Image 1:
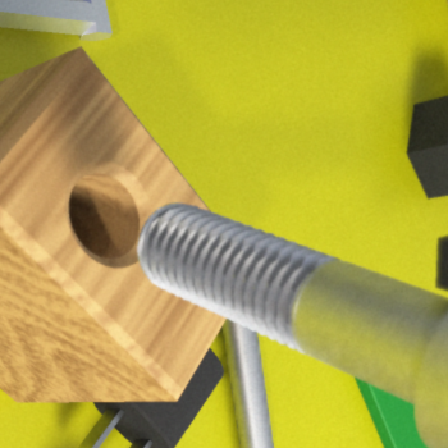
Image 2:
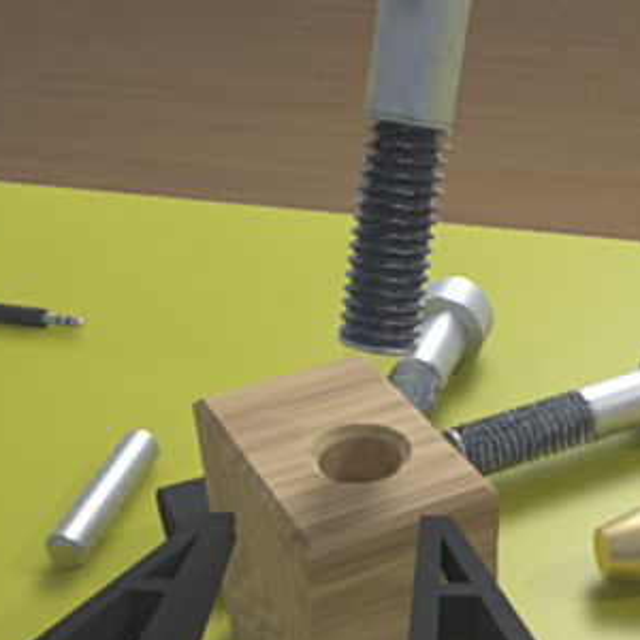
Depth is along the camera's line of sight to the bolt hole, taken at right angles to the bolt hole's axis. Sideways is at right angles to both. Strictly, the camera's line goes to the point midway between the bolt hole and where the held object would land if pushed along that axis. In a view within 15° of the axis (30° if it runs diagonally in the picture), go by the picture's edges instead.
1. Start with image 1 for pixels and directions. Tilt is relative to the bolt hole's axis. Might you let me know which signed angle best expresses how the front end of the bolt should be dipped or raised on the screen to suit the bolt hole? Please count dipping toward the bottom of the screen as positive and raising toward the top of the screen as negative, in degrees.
+19°
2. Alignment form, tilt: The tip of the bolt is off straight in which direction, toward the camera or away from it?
The tip is off straight by 8° away from the camera.
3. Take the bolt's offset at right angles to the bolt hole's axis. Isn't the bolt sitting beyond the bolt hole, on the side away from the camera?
No
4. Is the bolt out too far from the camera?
No
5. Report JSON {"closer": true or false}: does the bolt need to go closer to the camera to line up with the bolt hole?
{"closer": false}
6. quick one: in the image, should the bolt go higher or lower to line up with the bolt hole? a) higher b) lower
a
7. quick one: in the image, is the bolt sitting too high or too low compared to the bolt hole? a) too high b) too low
b
